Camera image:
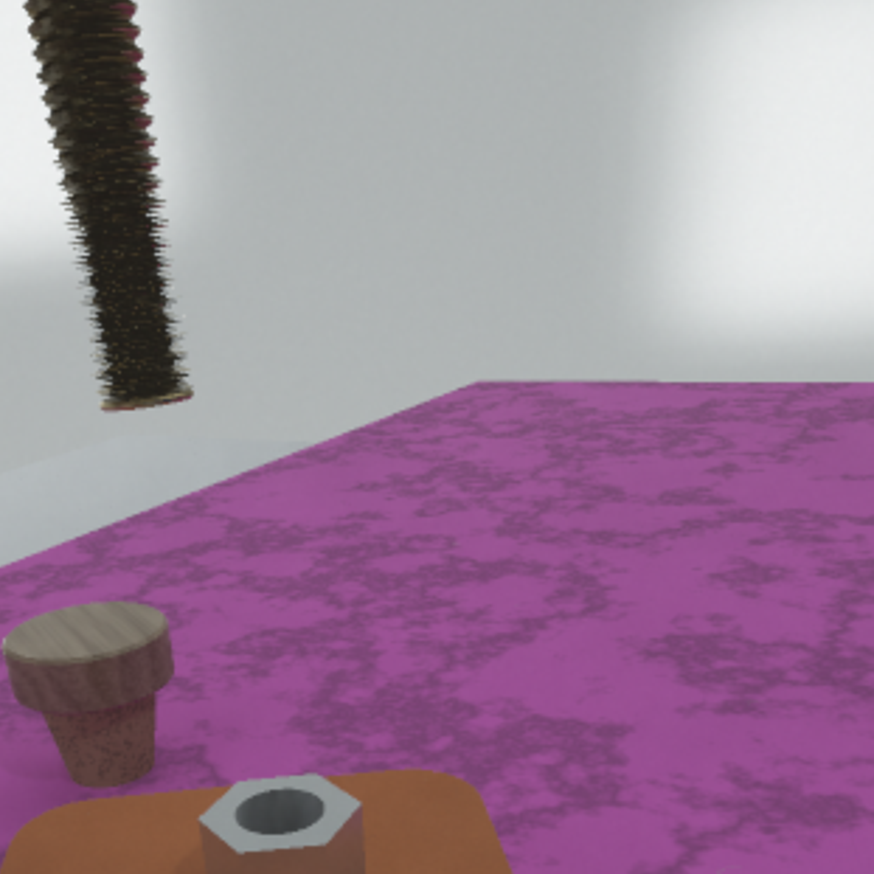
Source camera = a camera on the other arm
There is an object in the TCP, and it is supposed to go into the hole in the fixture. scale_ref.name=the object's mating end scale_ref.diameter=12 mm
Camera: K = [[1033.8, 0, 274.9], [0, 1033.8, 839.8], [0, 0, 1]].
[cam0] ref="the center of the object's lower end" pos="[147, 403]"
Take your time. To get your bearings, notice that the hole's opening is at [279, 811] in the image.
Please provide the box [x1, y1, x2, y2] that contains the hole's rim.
[234, 788, 324, 834]
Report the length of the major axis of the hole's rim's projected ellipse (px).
90 px
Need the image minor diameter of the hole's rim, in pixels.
45 px
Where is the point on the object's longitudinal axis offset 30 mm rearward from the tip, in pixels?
[96, 102]
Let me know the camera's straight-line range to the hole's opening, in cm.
14.8 cm
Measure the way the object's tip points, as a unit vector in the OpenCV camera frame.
[0.12, 0.87, 0.48]
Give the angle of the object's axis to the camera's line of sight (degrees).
85 deg
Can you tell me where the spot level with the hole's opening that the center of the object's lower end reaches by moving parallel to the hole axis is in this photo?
[206, 799]
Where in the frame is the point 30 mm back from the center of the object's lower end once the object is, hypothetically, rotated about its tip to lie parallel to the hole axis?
[101, 99]
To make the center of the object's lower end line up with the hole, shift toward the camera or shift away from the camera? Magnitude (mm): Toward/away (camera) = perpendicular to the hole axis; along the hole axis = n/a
Toward, 6.3 mm
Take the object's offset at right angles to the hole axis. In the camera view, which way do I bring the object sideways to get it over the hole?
To the right
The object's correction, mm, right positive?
10.3 mm
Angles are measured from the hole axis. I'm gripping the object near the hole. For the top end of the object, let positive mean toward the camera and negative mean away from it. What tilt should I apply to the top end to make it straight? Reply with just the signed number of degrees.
3
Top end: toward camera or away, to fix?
toward
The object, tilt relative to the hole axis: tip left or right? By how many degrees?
Right, 1 deg
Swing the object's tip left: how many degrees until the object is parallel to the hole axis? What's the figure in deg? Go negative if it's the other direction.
1
